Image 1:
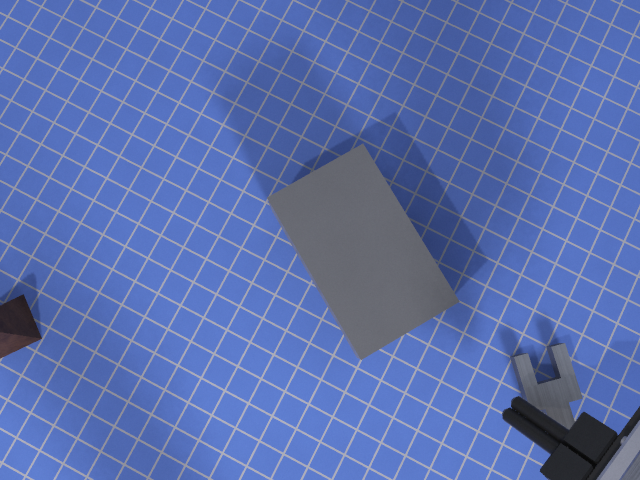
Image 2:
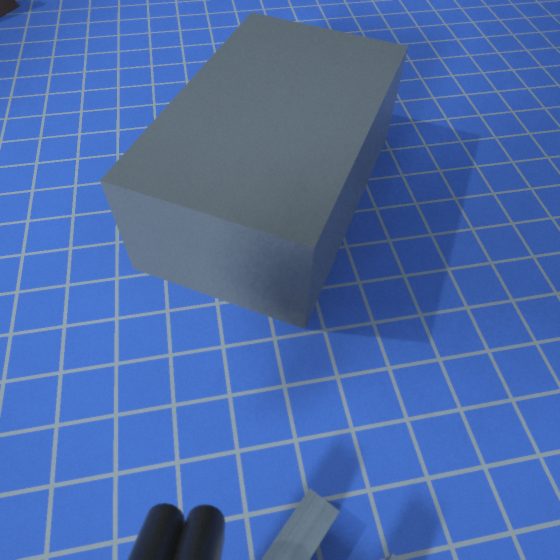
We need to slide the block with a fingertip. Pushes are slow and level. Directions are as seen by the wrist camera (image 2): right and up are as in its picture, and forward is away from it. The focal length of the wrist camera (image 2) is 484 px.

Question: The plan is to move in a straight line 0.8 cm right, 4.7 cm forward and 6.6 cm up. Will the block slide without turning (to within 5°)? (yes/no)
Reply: yes

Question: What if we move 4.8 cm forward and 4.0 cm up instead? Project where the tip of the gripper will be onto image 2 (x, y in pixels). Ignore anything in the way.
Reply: (217, 313)

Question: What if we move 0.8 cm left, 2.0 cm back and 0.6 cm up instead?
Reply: (114, 545)

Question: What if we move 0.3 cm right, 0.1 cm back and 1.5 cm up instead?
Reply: (198, 452)

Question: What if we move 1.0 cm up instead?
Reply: (187, 471)
